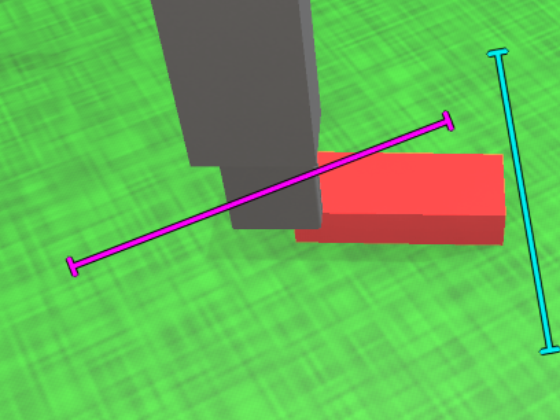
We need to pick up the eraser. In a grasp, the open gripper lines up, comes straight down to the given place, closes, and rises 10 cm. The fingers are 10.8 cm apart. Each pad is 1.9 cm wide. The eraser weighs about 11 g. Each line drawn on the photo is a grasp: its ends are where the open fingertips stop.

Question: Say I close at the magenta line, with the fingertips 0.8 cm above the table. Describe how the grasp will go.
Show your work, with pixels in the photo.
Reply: Open fingertips: (72, 266) and (448, 120)
Way in: clear.
The fingers overlap it by 0.4 cm from their tips.
They meet a corner or a slope.
That's too steep for friction to hold.
Answer: It slips out as the fingers close.
